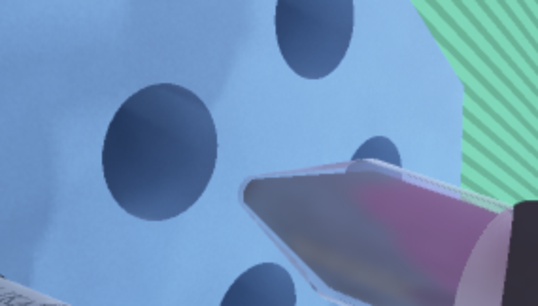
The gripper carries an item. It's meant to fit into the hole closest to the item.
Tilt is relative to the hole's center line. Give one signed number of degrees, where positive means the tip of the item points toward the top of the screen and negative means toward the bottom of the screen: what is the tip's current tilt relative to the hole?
3.1
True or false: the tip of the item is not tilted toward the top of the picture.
False
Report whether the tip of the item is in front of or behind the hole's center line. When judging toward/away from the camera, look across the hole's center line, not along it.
in front
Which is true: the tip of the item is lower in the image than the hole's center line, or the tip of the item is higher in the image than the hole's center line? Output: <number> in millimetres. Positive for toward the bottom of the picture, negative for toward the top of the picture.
2
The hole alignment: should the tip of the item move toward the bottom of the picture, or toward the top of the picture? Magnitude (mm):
up, 2 mm
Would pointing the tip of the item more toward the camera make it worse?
Yes
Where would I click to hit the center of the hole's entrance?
[164, 153]
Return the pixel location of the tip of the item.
[250, 191]
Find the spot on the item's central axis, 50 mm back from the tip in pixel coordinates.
[490, 280]
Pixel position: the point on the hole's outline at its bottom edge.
[145, 220]
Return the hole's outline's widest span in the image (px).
139 px
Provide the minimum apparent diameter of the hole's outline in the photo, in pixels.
113 px
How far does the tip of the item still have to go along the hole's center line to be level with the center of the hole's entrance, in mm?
23 mm
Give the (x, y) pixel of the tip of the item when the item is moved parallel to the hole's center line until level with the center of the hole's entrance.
[156, 163]
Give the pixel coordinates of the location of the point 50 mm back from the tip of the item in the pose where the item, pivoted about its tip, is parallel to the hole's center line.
[490, 263]
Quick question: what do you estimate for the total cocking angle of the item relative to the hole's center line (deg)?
3.9 deg
